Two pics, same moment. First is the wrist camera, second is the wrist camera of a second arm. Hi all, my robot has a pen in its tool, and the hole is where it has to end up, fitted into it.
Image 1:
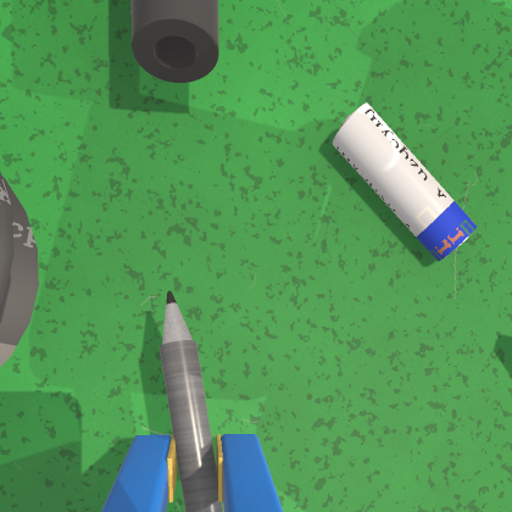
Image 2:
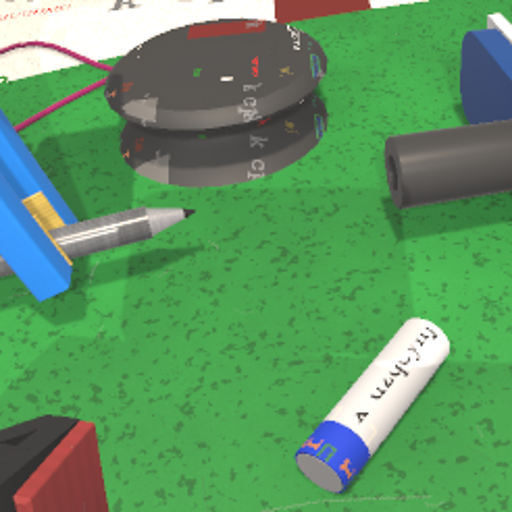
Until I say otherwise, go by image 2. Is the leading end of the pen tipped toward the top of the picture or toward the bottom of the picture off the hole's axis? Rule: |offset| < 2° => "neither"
up

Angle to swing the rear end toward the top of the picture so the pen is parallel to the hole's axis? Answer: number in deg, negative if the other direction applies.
4.6

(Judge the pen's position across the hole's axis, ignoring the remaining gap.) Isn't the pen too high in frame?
No

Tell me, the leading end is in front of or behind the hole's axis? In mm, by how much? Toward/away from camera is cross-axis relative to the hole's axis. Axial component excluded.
4.5 mm behind

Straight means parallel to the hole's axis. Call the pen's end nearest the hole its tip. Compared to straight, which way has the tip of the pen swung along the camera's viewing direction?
Away from the camera

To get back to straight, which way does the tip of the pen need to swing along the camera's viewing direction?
Toward the camera

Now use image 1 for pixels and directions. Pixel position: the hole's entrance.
[175, 53]

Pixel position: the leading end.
[169, 291]

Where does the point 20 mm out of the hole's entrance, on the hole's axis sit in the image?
[176, 130]

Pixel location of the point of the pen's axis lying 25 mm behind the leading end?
[184, 383]

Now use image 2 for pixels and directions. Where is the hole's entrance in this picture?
[392, 173]

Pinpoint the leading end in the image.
[195, 210]

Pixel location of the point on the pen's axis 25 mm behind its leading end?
[115, 230]

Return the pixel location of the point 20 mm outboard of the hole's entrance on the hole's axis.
[328, 183]

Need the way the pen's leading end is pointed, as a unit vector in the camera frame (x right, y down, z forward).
[0.91, -0.24, 0.33]

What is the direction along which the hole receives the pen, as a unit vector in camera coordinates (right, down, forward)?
[0.96, -0.16, 0.22]

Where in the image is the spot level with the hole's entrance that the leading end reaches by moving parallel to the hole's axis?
[391, 179]

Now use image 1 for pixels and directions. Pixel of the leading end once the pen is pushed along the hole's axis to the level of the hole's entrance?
[166, 64]

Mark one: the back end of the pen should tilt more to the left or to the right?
left

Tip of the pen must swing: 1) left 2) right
2
